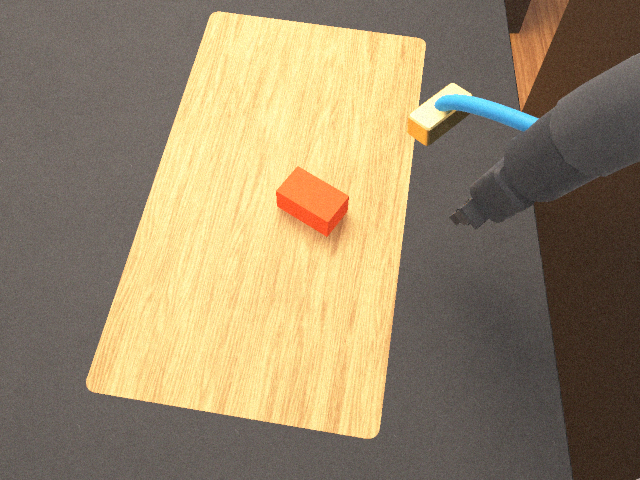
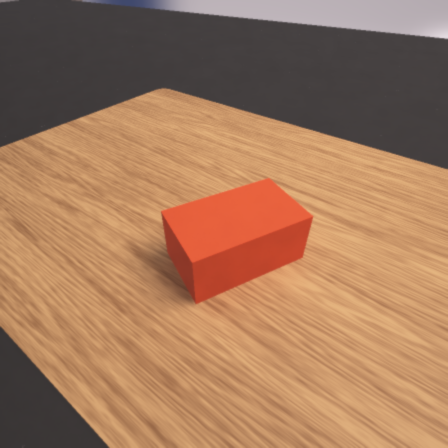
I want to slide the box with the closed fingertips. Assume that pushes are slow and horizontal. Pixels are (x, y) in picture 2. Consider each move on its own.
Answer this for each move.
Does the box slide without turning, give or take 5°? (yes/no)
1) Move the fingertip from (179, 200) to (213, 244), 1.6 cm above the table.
no
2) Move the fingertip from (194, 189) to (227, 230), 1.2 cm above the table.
yes
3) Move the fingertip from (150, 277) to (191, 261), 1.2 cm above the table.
yes
